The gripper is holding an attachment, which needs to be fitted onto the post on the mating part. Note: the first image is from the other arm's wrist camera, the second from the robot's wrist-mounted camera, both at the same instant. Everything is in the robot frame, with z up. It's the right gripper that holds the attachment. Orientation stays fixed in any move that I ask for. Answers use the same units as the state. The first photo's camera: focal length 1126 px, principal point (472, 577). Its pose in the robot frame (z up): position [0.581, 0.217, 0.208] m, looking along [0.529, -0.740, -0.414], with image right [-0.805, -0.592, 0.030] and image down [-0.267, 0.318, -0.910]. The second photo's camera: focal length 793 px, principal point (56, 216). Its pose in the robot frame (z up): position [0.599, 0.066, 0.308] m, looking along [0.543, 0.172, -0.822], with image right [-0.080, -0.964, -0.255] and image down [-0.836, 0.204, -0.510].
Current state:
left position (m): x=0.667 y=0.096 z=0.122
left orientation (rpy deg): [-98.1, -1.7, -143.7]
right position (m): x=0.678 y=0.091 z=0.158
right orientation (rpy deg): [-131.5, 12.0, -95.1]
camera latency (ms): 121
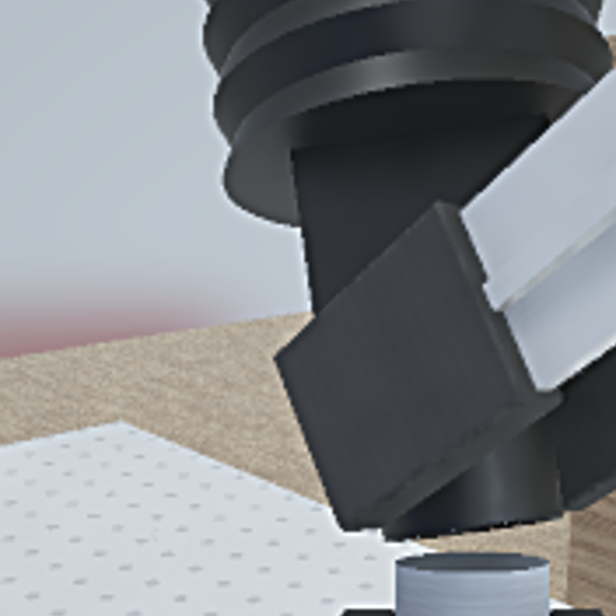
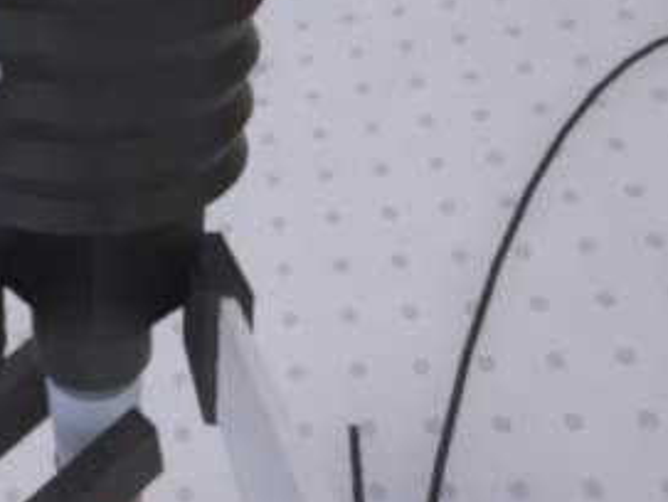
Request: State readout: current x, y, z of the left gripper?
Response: x=0.667 y=0.096 z=0.122
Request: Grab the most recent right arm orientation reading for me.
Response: [-131.5, 12.0, -95.1]
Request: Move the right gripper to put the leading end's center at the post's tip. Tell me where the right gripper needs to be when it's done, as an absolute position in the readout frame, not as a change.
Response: x=0.677 y=0.092 z=0.154
